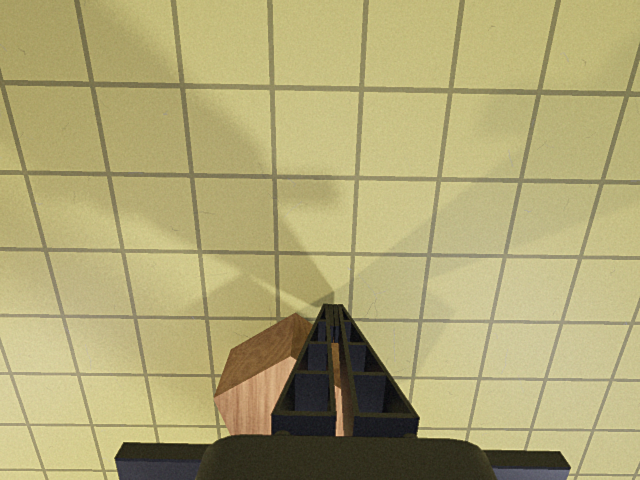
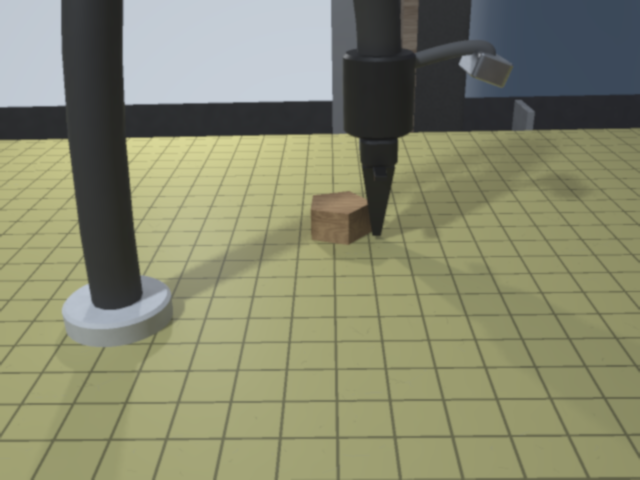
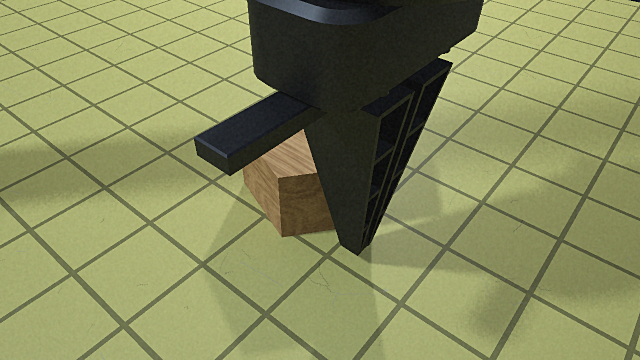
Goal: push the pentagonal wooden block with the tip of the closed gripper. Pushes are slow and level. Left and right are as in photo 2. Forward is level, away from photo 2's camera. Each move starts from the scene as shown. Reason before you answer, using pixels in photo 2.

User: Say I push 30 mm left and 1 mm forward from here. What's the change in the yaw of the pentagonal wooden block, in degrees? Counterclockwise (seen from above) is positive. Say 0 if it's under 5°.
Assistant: Center of mass: (338, 217)
Path: (376, 234) to (348, 234)
Looking along the push, its line passes 20 mm left of the center of mass.
Pushing on the left turns it clockwise.
Answer: -18

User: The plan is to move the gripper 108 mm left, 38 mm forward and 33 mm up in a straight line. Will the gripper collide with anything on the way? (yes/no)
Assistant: Path of the gripper's tip: (376, 234) to (276, 194)
Height above the table: 6 mm to 39 mm
After 3 mm, a finger hits the pentagonal wooden block at (365, 204).
Answer: yes
